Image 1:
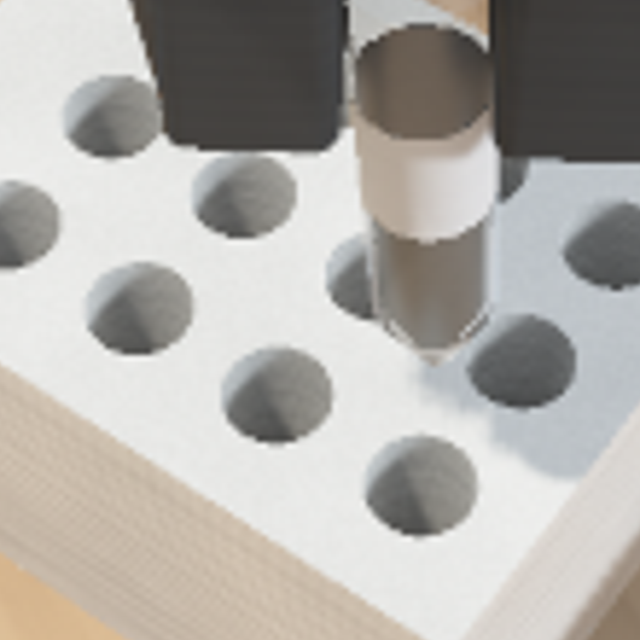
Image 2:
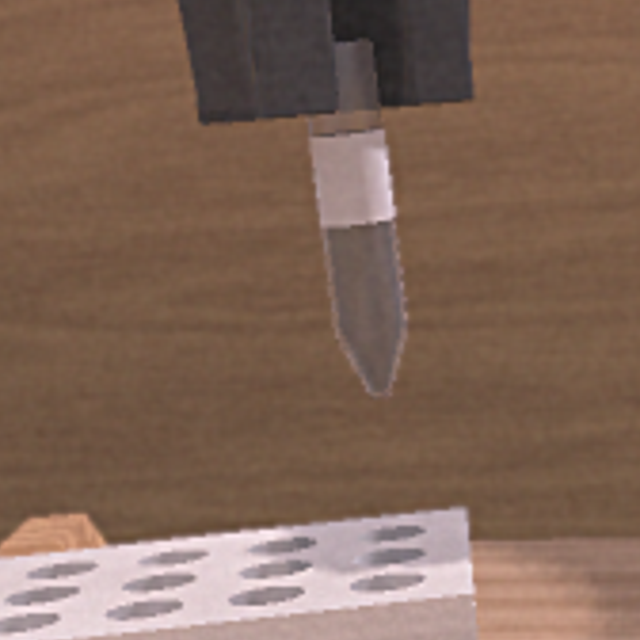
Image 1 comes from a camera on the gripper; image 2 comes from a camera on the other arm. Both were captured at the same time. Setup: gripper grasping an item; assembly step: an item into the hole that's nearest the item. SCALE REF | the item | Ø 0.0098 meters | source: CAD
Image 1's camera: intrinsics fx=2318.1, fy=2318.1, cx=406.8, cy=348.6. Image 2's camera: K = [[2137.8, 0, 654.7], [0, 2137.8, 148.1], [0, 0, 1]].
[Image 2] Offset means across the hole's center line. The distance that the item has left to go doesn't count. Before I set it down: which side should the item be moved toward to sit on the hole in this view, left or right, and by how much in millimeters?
Left, 1.4 millimeters
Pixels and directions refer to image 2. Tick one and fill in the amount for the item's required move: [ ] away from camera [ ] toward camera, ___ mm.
Away from camera, 0.9 mm
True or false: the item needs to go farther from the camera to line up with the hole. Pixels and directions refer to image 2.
True
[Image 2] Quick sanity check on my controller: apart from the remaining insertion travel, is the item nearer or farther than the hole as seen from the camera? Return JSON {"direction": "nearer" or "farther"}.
{"direction": "nearer"}
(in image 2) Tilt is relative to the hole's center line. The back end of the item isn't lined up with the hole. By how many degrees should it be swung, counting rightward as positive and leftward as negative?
+2°
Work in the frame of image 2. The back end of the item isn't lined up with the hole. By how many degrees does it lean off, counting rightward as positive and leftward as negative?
-2°
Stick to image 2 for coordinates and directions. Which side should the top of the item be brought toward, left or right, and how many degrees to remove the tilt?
Right, 2°
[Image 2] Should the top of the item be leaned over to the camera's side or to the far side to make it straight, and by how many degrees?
To the far side, 2 degrees.
